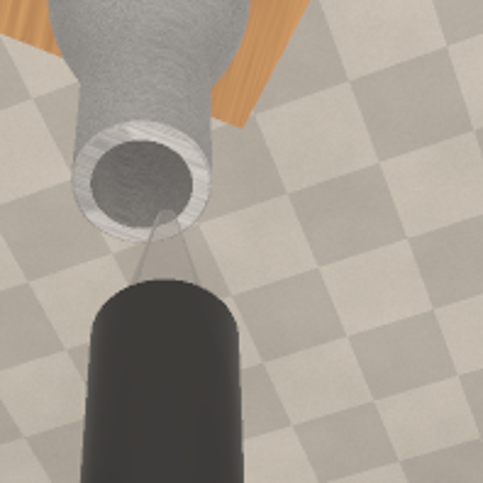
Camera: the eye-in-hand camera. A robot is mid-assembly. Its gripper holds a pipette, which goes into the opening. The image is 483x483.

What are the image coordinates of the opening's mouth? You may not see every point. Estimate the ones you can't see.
(141, 185)
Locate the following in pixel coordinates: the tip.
(166, 217)
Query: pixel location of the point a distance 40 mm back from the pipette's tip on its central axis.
(162, 449)
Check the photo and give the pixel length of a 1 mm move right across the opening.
8.6
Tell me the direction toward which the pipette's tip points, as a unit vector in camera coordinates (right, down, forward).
[0.01, -0.67, 0.74]
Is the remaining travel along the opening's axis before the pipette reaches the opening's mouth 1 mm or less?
No
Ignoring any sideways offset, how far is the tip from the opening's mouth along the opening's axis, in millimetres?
6.5 mm
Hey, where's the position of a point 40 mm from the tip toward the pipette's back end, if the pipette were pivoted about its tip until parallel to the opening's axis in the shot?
(162, 449)
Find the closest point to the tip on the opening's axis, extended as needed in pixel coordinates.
(140, 216)
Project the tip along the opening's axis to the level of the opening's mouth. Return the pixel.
(167, 186)
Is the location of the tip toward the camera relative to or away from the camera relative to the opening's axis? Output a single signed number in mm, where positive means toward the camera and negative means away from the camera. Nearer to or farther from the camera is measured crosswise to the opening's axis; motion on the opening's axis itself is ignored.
0.0
